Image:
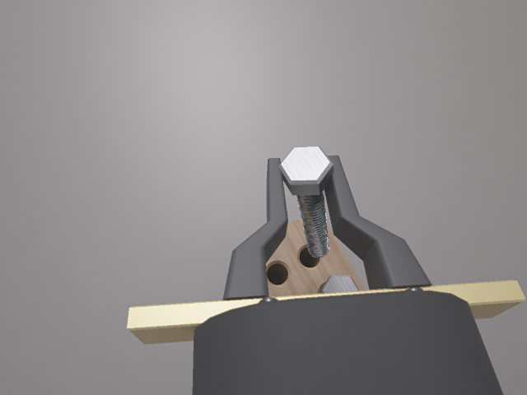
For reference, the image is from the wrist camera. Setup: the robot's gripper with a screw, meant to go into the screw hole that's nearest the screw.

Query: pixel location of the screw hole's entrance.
[310, 256]
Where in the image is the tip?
[318, 248]
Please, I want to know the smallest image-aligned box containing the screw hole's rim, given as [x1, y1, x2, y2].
[299, 246, 320, 267]
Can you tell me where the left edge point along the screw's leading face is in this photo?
[308, 249]
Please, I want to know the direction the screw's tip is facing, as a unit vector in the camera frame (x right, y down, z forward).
[0.19, 0.55, 0.81]
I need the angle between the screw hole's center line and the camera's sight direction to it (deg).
13 degrees
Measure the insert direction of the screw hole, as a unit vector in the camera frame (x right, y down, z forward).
[-0.05, 0.31, 0.95]
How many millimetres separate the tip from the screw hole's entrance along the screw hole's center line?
Hard to tell from nearly end-on: about 28 to 50 mm. A look from the side would help.
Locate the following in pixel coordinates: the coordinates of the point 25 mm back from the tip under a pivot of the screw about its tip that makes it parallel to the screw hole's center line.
[330, 237]
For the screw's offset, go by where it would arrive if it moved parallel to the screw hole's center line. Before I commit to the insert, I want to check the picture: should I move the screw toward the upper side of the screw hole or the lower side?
Move it toward the upper side in the picture.
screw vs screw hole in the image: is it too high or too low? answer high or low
low
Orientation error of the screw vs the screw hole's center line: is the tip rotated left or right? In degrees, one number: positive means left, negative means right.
-14
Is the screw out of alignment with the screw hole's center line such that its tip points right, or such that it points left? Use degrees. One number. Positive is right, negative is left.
+14
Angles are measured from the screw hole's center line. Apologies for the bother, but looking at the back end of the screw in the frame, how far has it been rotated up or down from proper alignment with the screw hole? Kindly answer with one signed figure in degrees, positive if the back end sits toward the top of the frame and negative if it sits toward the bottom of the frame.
+16°
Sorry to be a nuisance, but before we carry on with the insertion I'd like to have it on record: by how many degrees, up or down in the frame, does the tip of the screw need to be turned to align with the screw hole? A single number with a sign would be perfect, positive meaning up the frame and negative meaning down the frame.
+16°
